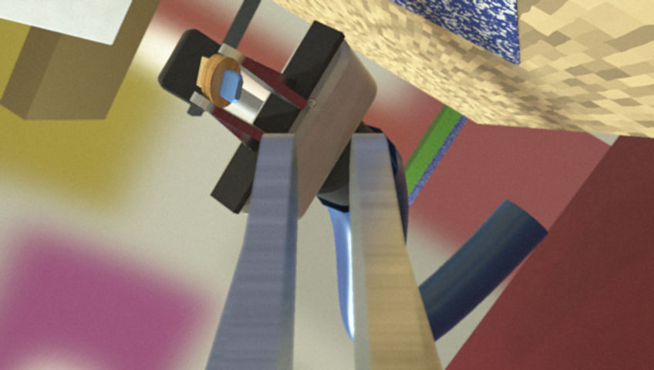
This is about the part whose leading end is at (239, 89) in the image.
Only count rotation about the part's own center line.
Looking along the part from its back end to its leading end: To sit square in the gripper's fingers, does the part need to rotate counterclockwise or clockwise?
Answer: counterclockwise

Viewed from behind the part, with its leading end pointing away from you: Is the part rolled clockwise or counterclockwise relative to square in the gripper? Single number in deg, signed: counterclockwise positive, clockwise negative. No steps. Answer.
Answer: -19

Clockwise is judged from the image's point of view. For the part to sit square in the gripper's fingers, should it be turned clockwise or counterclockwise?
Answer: clockwise
